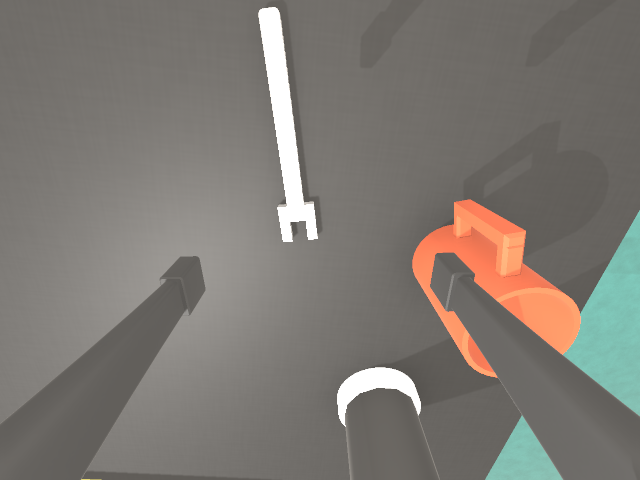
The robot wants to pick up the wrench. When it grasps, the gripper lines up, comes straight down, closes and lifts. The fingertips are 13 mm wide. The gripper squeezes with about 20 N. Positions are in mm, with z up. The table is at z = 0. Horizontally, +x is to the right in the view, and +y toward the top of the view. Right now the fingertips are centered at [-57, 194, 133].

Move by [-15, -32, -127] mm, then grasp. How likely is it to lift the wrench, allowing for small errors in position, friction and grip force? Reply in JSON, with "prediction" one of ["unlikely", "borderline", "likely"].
{"prediction": "borderline"}
